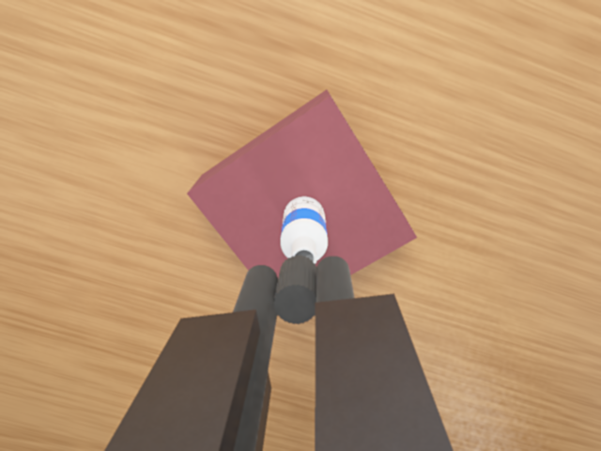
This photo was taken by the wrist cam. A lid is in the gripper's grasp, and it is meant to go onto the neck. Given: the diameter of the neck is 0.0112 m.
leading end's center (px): (298, 272)
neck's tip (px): (304, 258)
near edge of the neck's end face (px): (304, 247)
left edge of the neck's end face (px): (291, 258)
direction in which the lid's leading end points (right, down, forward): [0.03, -0.31, 0.95]

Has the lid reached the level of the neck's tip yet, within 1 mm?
no
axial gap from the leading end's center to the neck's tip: 11.8 mm
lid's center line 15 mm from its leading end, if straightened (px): (298, 291)
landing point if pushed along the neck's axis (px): (299, 259)

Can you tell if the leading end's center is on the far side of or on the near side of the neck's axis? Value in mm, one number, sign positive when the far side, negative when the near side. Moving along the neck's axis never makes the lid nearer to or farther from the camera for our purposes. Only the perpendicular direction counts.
+0.6

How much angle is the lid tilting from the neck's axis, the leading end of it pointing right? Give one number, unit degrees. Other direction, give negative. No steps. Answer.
+1

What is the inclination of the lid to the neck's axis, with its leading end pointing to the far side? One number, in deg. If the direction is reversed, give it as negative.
+4
